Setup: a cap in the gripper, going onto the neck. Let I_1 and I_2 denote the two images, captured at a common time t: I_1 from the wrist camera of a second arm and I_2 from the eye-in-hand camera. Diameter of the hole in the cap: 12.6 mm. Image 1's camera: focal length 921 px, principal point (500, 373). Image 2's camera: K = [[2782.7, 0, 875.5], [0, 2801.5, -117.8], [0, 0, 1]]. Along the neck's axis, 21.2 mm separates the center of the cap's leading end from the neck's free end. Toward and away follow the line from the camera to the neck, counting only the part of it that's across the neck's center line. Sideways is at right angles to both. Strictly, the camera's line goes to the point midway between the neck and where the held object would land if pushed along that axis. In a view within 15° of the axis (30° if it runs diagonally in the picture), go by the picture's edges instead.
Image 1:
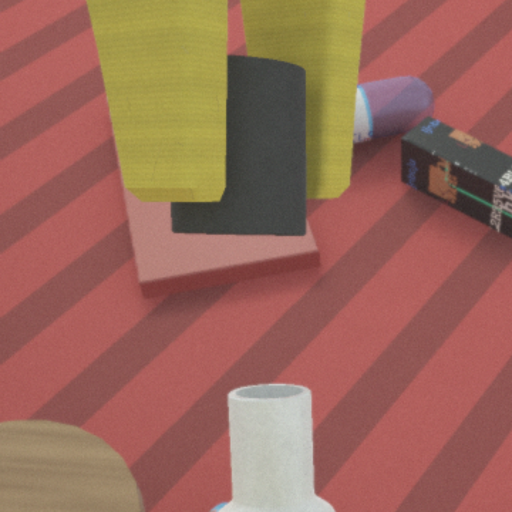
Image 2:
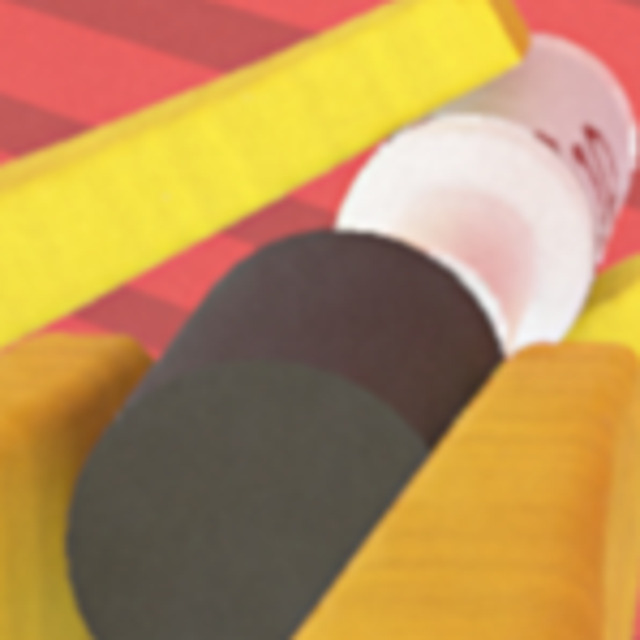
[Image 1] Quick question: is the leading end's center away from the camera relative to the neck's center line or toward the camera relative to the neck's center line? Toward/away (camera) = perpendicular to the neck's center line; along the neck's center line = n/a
Away
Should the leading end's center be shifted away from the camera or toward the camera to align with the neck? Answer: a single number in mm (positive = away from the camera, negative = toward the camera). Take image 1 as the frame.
-2.9
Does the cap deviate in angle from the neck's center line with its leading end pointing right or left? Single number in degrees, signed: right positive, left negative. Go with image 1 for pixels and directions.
-1
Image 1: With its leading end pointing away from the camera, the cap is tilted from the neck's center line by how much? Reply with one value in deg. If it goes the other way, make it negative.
-1
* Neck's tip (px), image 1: (269, 391)
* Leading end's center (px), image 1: (240, 234)
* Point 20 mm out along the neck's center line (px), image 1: (264, 244)
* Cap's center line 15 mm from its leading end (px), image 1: (238, 119)
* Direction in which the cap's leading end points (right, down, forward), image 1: [-0.02, 0.99, 0.15]
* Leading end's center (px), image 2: (344, 389)
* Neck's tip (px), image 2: (415, 340)
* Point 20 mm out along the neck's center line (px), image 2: (349, 458)
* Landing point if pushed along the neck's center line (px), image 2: (415, 271)
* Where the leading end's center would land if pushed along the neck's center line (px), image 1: (247, 388)
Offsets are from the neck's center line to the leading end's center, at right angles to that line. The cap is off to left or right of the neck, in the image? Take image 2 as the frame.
Left
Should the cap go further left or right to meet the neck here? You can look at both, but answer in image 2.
right
